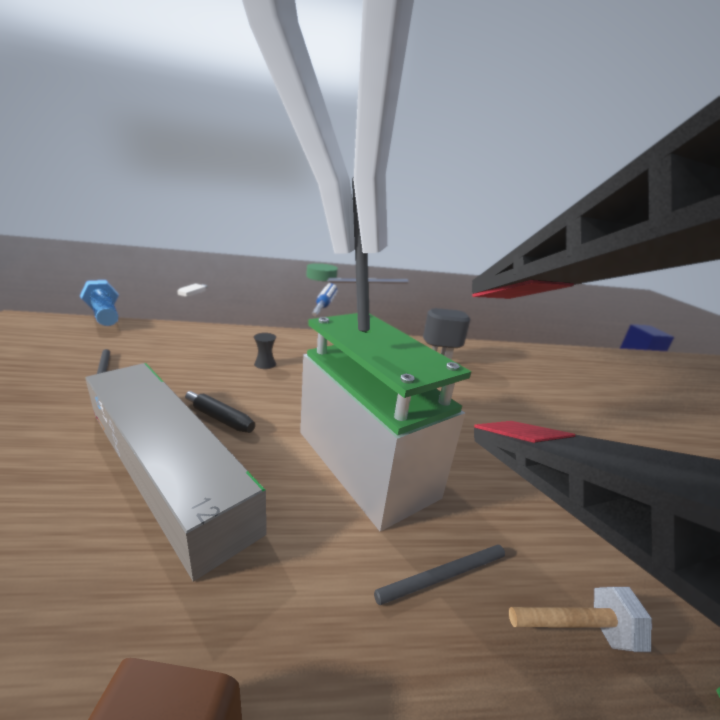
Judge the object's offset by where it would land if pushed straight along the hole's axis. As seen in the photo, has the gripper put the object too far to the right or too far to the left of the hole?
It has put it too far to the left.
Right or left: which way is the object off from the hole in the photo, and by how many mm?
Left, 1.0 mm
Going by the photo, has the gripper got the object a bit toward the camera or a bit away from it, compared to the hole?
A bit toward the camera, 21.8 mm.
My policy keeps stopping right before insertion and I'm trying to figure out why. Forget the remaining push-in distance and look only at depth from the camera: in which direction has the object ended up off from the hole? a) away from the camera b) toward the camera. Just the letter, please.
b
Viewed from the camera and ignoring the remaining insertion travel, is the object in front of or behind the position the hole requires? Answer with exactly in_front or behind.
in_front
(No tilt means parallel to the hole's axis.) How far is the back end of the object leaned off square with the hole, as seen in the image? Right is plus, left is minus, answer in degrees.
-8°
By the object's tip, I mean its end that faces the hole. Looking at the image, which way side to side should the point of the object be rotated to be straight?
Left
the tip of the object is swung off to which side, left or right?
right
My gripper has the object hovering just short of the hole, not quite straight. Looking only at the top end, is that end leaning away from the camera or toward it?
Away from the camera.
